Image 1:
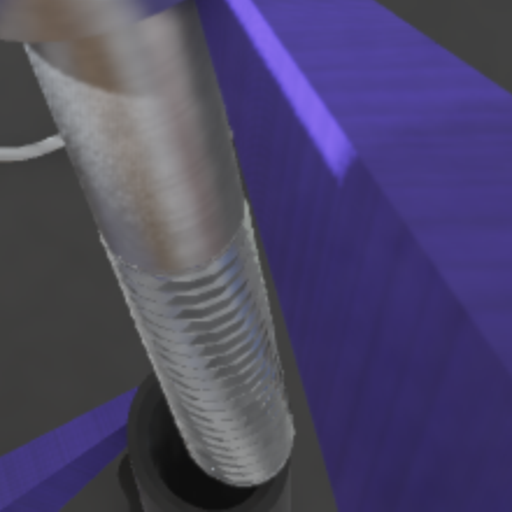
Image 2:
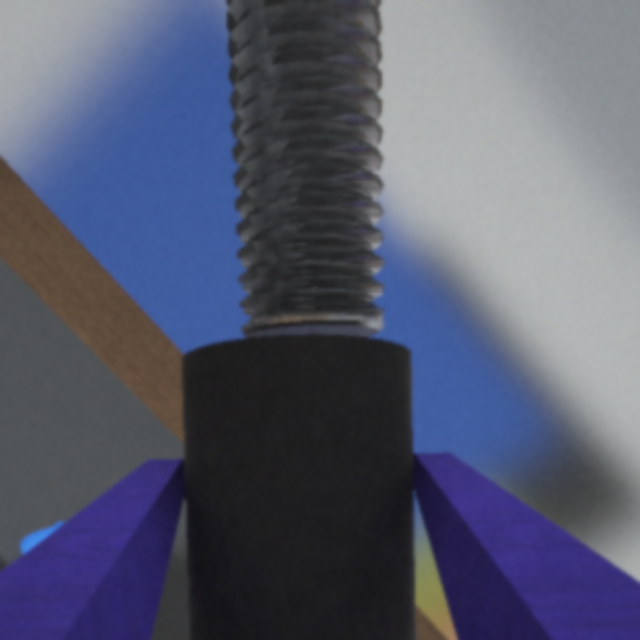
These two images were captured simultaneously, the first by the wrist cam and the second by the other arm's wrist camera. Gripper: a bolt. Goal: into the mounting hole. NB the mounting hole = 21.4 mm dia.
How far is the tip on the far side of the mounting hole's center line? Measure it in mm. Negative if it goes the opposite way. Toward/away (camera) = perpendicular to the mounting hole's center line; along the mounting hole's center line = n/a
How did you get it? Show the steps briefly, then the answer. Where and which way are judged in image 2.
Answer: Image 2: tip at (312, 334), mounting hole at (296, 360)
Image 1: tip at (236, 423), mounting hole at (205, 435)
Let g be the gap along the axis, d the offset away from image 2's camera, and s the offset to the right in image 2
s ≈ 2.2 mm
In image 2 it looks 3.3 mm out along the axis: 0.98 g - 0.18 d = 3.3
In image 1 it looks 5.7 mm across the axis (right is positive): 0.94 d + 0.35 s = 5.7
Solving: g = 4.3 mm, d = 5.2 mm
Answer: 5.2
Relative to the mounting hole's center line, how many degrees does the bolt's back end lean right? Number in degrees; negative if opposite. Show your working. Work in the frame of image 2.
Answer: Tip at (312, 334)
30 mm back along its center line: (305, 98)
If it were straight, that would be at (307, 110)
The difference has a component of 1.9 px left
At about 7.57 px/mm, that's 1.9 / 7.57 = 0.3 mm
Its back end leans asin(0.3 / 30) = 1° that way, so its tip points right
Answer: -1
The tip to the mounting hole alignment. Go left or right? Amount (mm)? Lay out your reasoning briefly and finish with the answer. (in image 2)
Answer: Tip at (312, 334), mounting hole at (296, 360)
Gap along the axis ≈ 4.4 mm
Pushed straight in, it lands at (313, 367)
Its miss has a component of 16.8 px right
Scale that way ≈ 7.56 px/mm
Offset = 16.8 / 7.56 = 2.2 mm
Answer: left, 2.2 mm
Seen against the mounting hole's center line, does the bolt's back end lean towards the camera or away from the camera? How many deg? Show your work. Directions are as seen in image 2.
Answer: Tip at (312, 334)
30 mm back along its center line: (305, 98)
If it were straight, that would be at (307, 110)
The difference has a component of 13.3 px towards the camera
At about 4.54 px/mm, that's 13.3 / 4.54 = 2.9 mm
Its back end leans asin(2.9 / 30) = 6° that way, so its tip points away from the camera
Answer: towards, 6°
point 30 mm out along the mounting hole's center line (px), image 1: (191, 345)
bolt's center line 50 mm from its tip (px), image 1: (186, 263)
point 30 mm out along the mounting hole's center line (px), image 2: (290, 121)
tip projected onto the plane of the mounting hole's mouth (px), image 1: (237, 435)
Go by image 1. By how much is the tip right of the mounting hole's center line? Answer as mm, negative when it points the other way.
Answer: 5.7
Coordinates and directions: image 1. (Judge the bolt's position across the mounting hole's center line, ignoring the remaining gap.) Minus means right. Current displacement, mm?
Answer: -5.7 mm
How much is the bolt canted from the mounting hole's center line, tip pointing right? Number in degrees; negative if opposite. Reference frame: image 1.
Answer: 5
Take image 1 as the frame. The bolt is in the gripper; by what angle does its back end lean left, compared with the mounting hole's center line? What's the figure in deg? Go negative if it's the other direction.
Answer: 5
